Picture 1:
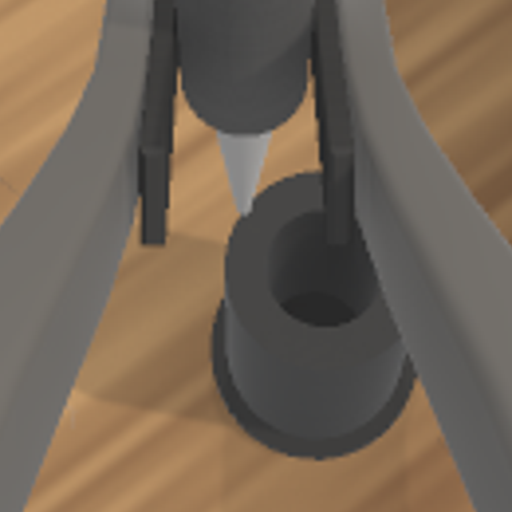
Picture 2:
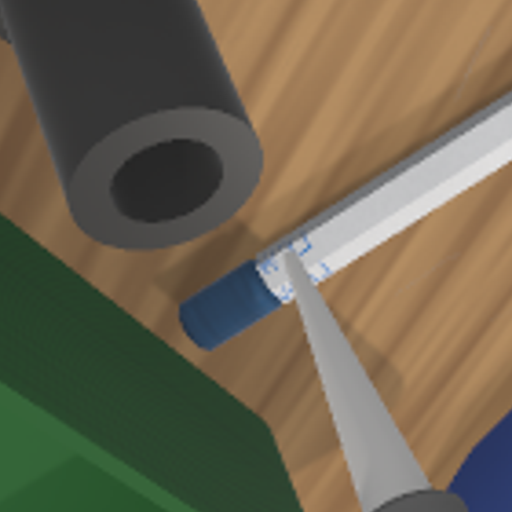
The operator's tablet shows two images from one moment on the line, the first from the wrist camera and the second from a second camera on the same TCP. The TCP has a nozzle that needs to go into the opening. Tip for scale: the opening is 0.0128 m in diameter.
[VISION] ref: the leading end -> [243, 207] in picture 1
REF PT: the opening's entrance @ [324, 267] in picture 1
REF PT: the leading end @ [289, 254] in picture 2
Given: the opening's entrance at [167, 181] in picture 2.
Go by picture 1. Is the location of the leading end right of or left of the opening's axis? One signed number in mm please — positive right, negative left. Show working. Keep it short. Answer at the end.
Leading end at [243, 207], opening at [324, 267]
Gap along the axis ≈ 15.9 mm
Pushed straight in, it lands at [243, 252]
Its miss has a component of 81.5 px left
Scale that way ≈ 9.13 px/mm
Offset = 81.5 / 9.13 = 8.9 mm
So: -8.9
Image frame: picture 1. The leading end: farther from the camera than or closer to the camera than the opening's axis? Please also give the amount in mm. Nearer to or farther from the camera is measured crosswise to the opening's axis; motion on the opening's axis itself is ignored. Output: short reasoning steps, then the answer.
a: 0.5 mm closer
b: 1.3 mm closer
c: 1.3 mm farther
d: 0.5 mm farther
Picture 1: leading end at [243, 207], opening at [324, 267]
Picture 2: leading end at [289, 254], opening at [167, 181]
Let g be the gap along the axis, d the offset away from picture 1's camera, and s the offset to the right in picture 1
s ≈ -8.9 mm
In picture 1 it looks 4.8 mm out along the axis: 0.27 g + 0.96 d + 0.07 s = 4.8
In picture 2 it looks 11.5 mm out along the axis: 0.76 g + 0.64 d + 0.13 s = 11.5
Solving: g = 15.6 mm, d = 1.3 mm
So: c
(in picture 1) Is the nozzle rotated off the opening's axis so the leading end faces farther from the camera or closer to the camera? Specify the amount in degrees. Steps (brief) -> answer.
If it were straight, the nozzle would be seen about 17° from end-on
It's seen about 19° from end-on
Its tail end leans 19 - 17 = 2° farther from the camera, so its leading end points closer to the camera
So: 2° closer
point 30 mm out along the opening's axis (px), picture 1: [334, 179]
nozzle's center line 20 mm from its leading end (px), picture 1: [243, 135]
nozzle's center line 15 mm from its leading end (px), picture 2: [338, 366]
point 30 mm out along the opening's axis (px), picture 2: [251, 394]
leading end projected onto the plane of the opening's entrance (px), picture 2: [243, 148]
